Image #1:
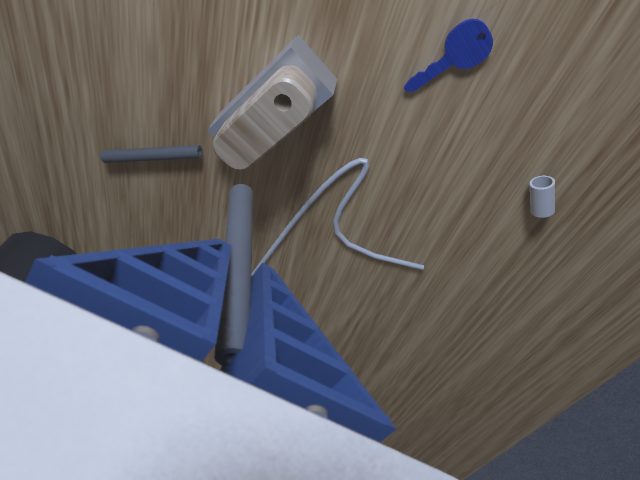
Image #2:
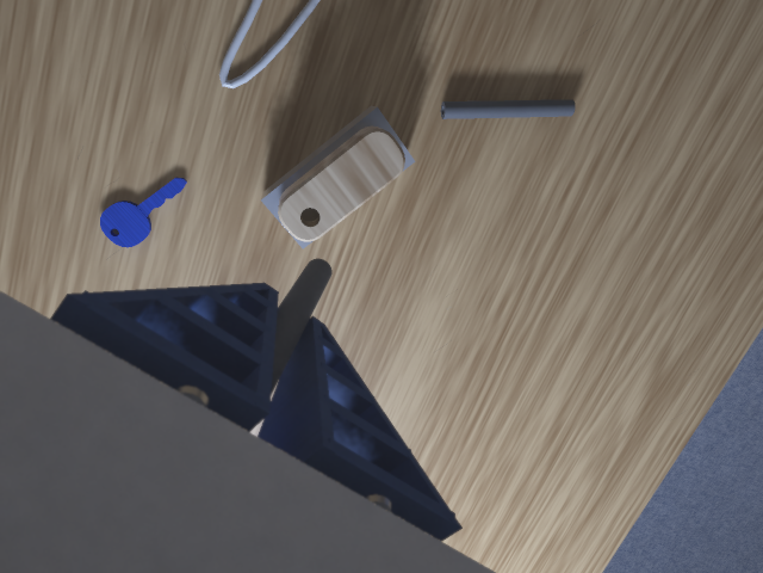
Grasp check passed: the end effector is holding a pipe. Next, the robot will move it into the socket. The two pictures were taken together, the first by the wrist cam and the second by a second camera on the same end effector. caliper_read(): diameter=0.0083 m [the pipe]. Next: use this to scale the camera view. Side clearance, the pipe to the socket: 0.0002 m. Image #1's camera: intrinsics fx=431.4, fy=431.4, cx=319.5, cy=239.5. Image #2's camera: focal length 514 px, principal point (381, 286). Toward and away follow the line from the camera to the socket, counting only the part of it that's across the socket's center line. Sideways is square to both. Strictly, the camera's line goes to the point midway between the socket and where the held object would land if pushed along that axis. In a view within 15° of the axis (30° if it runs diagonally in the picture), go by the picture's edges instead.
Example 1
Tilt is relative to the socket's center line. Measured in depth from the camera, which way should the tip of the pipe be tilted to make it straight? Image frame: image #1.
Toward the camera

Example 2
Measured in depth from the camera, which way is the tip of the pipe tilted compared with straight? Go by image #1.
Away from the camera

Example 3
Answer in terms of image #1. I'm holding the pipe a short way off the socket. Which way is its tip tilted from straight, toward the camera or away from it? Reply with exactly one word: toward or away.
away

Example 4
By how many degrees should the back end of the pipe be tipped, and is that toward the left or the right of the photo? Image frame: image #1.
11°, toward the left.

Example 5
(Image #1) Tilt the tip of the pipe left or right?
Right
